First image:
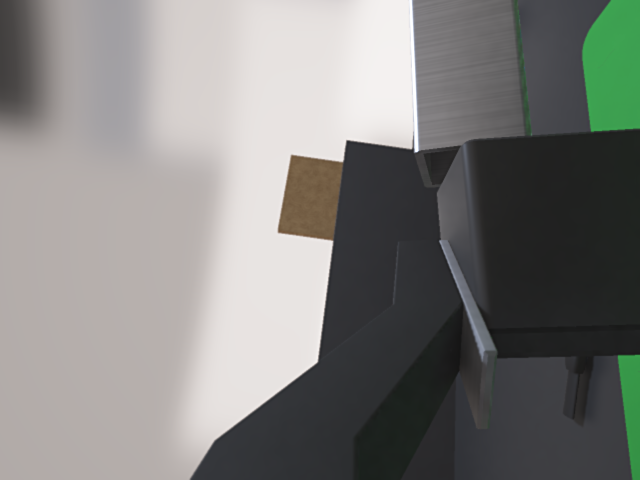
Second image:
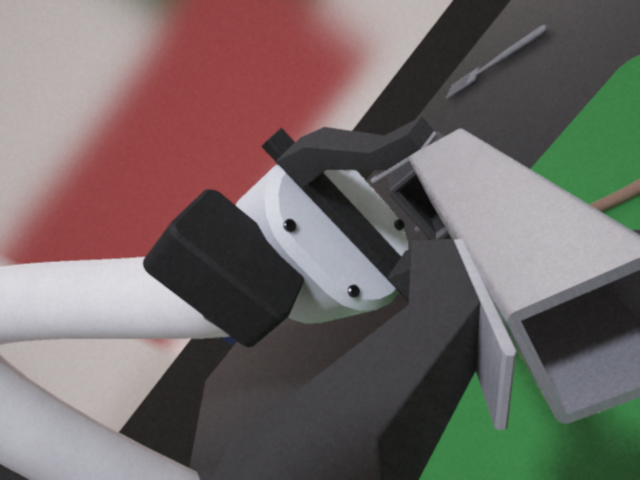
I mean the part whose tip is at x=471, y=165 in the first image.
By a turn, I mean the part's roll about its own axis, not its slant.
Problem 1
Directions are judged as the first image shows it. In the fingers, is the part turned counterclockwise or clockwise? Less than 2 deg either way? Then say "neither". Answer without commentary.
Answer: Clockwise
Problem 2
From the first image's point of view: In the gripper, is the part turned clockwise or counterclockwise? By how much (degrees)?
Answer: Clockwise, 26 deg
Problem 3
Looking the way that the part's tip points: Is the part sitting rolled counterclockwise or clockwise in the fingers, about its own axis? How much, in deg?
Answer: Counterclockwise, 26 deg
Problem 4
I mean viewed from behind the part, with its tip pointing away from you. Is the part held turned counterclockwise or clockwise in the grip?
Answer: Counterclockwise
